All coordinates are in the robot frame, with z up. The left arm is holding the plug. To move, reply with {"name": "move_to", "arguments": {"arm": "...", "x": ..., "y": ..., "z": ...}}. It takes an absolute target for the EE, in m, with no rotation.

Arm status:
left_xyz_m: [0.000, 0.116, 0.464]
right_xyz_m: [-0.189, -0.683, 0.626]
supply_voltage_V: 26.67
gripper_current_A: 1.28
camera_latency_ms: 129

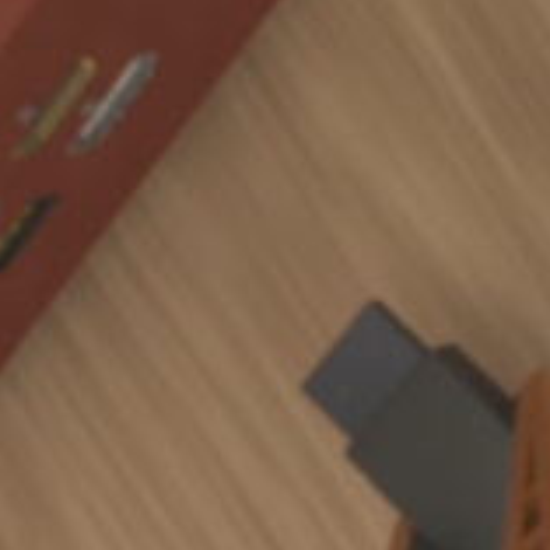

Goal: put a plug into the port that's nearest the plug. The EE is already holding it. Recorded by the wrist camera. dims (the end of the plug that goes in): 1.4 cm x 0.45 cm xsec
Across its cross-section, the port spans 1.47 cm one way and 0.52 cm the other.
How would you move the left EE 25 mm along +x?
{"name": "move_to", "arguments": {"arm": "left", "x": 0.025, "y": 0.116, "z": 0.464}}
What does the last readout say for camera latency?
129 ms
